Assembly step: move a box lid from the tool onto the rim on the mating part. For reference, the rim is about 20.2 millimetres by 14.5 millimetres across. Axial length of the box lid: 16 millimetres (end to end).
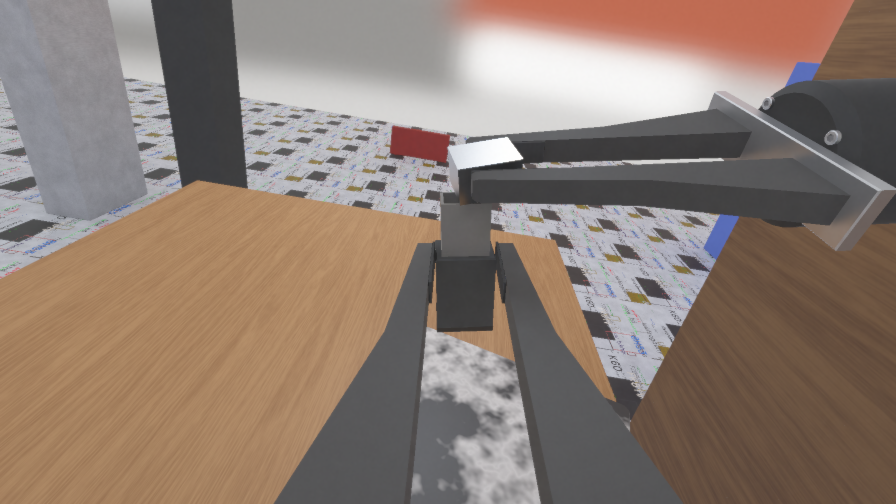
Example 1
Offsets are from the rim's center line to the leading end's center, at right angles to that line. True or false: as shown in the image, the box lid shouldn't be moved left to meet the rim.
False
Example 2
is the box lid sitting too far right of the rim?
yes
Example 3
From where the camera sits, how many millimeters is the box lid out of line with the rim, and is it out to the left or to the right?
8 mm, to the right
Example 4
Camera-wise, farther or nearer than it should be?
Farther
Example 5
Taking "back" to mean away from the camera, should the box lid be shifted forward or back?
forward
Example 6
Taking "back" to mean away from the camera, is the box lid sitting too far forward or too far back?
too far back
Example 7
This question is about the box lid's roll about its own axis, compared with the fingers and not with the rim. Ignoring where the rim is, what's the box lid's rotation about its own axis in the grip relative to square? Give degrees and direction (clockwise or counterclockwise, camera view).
9° counterclockwise
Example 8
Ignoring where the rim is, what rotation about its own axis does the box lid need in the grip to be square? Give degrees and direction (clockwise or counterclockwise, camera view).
9° clockwise
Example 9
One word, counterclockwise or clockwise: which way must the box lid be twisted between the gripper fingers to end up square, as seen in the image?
clockwise
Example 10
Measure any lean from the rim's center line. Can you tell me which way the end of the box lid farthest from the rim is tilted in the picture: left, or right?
Left
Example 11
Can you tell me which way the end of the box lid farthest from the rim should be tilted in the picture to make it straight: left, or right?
Right
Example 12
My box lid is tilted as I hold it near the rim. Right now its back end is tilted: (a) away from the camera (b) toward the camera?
b
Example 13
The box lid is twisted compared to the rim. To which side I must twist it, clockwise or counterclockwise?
Clockwise
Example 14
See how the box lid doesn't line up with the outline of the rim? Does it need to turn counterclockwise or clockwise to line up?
clockwise
